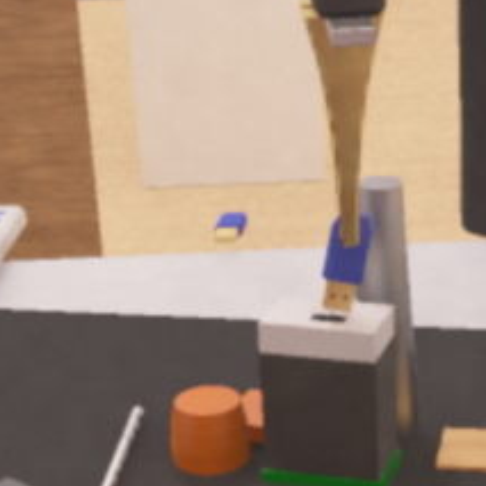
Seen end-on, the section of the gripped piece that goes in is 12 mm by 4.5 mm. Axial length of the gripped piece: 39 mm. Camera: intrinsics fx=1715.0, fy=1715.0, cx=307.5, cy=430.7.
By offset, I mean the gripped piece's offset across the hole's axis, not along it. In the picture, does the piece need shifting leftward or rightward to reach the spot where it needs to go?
It needs shifting leftward.
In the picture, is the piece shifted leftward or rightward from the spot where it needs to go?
It's shifted rightward.
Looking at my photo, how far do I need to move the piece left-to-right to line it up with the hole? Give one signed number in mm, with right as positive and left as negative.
-3.2 mm
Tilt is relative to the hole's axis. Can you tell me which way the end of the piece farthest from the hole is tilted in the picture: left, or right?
Right
